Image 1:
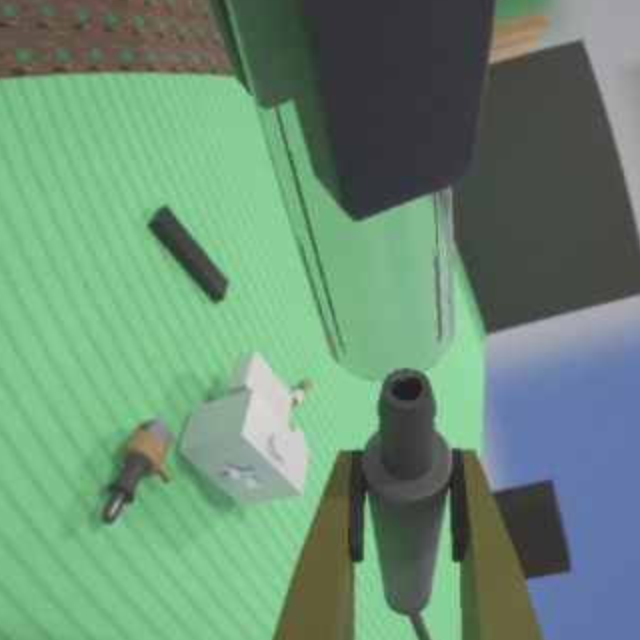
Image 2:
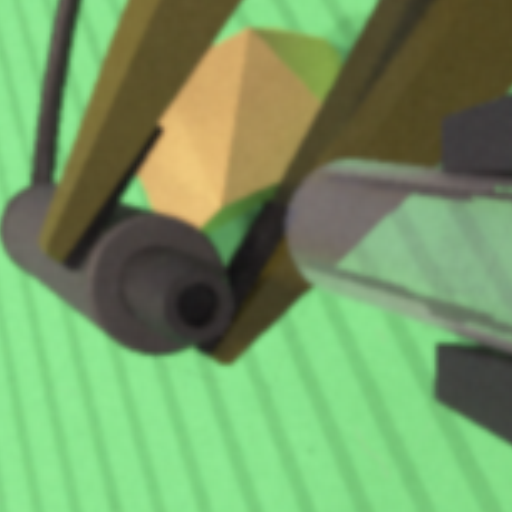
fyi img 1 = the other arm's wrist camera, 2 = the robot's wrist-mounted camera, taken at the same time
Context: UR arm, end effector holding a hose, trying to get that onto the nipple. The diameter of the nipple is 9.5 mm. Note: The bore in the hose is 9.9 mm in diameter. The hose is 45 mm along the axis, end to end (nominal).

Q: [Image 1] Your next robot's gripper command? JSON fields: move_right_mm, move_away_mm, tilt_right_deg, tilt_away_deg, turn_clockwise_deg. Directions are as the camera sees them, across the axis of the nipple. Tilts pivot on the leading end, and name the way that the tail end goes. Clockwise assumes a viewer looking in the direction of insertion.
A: {"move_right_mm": 1.8, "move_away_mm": 12.4, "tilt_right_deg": 4, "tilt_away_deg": 1, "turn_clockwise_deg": 0}
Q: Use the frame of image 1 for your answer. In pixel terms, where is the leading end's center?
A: (390, 330)
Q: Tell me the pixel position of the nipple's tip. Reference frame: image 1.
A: (406, 387)
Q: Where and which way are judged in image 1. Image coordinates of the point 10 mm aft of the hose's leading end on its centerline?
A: (377, 252)
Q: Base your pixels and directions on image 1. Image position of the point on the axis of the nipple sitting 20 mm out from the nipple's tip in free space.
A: (406, 291)
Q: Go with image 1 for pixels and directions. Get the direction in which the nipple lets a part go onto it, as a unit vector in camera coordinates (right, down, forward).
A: [0.01, 0.56, 0.83]
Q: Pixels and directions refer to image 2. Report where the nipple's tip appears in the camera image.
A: (198, 305)
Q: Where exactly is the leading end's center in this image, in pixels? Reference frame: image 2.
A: (351, 228)
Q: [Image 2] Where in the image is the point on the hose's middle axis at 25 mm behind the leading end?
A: (481, 256)
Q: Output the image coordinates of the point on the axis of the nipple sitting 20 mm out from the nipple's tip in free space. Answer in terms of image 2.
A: (245, 329)
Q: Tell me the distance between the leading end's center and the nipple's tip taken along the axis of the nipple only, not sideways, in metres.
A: 0.0271 m
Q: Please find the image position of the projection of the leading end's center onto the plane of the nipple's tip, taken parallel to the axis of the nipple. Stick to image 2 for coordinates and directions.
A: (272, 212)
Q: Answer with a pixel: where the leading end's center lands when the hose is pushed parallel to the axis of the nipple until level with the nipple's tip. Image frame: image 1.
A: (396, 462)
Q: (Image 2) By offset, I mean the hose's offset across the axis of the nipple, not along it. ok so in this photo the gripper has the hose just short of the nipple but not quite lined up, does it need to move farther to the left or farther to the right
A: farther to the left
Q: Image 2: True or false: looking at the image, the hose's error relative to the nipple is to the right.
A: True
